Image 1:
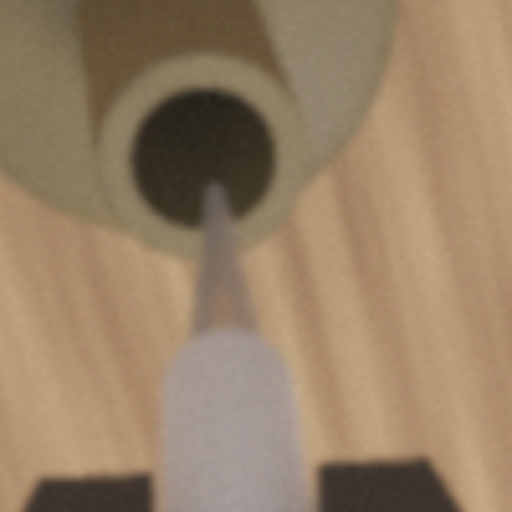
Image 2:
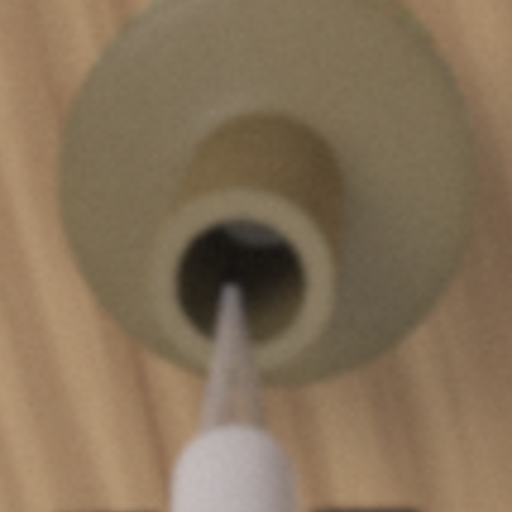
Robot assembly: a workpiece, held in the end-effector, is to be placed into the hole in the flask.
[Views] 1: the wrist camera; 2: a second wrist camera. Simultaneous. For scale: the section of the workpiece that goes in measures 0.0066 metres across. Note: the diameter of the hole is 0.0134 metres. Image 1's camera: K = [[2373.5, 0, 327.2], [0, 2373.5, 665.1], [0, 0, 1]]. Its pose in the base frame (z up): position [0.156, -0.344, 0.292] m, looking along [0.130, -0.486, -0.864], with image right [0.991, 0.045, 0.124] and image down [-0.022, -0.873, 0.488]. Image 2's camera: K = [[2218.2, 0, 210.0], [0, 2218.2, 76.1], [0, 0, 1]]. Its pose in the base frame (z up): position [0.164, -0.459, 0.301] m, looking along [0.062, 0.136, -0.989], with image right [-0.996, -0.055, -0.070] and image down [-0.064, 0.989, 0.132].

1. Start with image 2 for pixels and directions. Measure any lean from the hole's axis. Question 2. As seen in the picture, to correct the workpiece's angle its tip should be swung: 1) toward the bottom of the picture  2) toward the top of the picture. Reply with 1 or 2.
1
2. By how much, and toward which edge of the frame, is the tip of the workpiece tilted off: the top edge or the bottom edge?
2.8° toward the top edge
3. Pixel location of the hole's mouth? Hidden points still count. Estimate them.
(240, 283)
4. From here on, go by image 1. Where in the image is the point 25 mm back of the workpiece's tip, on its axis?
(220, 277)
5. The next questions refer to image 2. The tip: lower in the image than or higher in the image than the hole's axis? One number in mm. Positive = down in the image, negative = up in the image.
-1
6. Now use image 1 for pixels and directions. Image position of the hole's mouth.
(203, 159)
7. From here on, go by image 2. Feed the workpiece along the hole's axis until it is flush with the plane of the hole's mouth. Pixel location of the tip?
(236, 277)
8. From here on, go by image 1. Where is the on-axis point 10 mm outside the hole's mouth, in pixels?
(212, 195)
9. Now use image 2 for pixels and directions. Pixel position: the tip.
(231, 293)
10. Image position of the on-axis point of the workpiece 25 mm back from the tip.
(233, 374)
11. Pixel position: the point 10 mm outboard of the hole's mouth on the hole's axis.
(234, 307)
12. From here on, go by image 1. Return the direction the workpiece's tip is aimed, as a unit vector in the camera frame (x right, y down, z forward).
[-0.06, -0.45, 0.89]
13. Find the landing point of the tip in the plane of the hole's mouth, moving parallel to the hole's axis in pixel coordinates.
(209, 166)
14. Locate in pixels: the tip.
(215, 190)
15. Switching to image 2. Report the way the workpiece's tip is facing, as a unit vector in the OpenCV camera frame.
[0.01, -0.18, 0.98]
